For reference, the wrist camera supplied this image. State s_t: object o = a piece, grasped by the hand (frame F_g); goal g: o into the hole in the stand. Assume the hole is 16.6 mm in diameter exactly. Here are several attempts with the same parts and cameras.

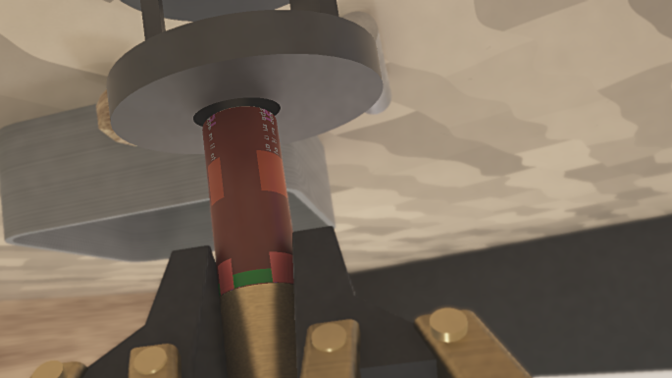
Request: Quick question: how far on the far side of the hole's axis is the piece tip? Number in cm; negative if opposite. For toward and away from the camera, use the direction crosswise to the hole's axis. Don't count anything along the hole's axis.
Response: +0.20
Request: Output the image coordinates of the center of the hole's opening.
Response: (236, 114)
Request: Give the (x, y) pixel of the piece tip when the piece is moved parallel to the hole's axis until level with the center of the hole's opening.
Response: (238, 117)

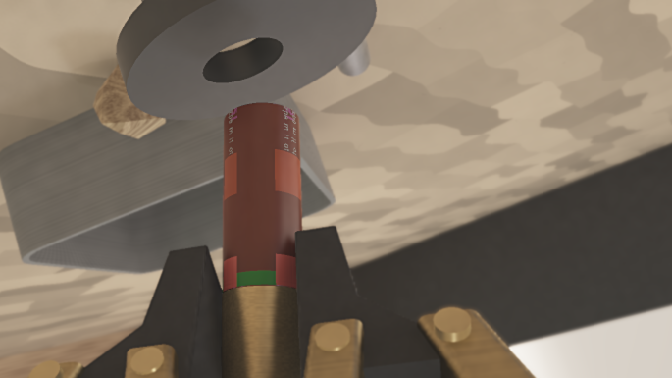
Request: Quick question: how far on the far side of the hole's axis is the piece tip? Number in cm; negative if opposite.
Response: -0.26
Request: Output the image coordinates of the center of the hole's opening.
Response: (243, 61)
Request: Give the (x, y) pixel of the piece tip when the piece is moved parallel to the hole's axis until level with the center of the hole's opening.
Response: (239, 56)

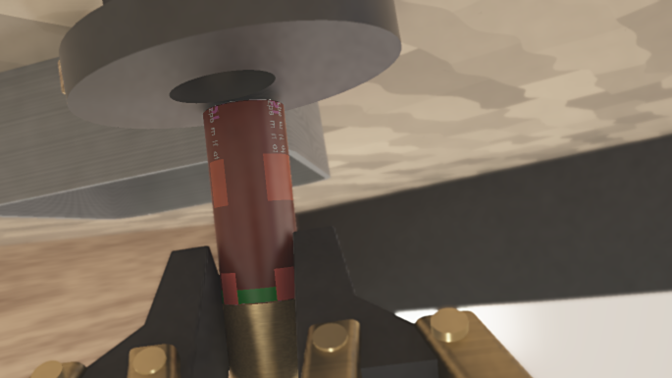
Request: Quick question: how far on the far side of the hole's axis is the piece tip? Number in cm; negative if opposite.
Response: +1.38
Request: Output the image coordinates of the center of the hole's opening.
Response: (222, 87)
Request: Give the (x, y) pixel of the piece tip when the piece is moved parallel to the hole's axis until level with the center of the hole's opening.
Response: (242, 105)

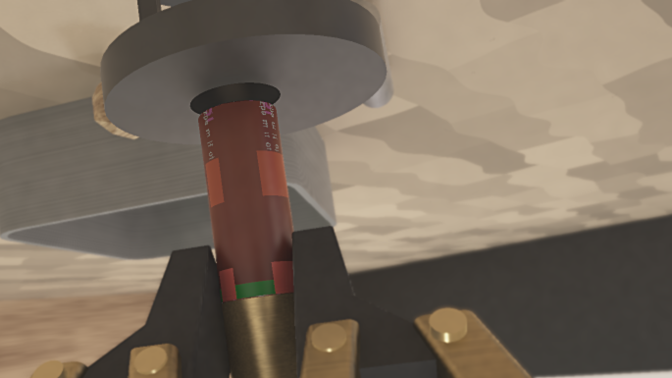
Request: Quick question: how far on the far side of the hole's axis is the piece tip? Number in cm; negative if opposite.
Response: 0.00
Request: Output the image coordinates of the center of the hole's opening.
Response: (235, 101)
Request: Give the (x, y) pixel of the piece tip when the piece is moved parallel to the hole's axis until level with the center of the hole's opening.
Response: (235, 101)

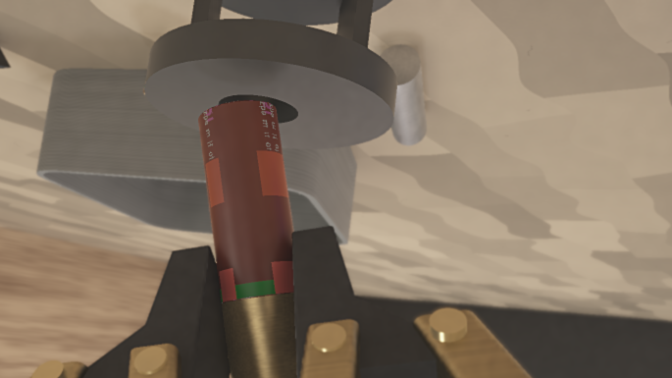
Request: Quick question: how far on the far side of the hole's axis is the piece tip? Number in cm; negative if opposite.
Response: -1.46
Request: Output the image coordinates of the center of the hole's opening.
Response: (258, 109)
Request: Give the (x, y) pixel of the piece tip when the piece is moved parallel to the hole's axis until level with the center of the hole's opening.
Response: (241, 80)

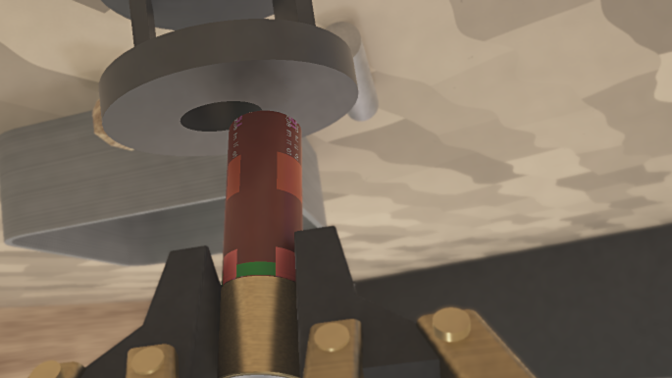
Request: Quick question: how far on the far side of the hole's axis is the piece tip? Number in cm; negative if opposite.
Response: -0.16
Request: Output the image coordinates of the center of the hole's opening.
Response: (221, 117)
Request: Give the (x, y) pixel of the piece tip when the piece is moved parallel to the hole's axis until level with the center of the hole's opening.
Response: (262, 108)
